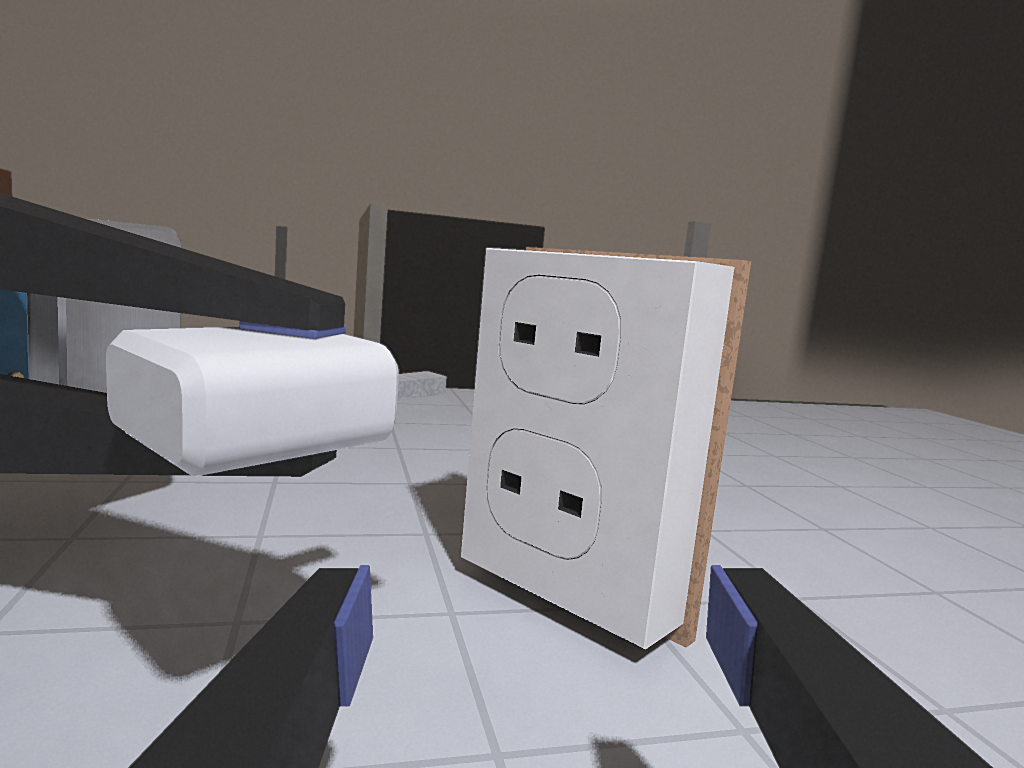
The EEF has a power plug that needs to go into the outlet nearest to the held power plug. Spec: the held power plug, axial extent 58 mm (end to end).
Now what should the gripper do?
Shift the power plug 7 mm up in the image and 10 mm closer to the camera. Then push it straight in.
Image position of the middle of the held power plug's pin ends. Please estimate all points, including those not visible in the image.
(406, 373)
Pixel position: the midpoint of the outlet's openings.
(555, 338)
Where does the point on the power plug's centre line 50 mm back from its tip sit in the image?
(190, 394)
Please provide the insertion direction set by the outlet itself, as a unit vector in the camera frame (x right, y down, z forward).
[0.67, -0.07, 0.74]
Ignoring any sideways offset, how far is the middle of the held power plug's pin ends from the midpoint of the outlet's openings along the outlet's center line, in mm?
44 mm
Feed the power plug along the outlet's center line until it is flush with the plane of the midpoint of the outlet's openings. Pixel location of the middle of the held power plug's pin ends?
(527, 365)
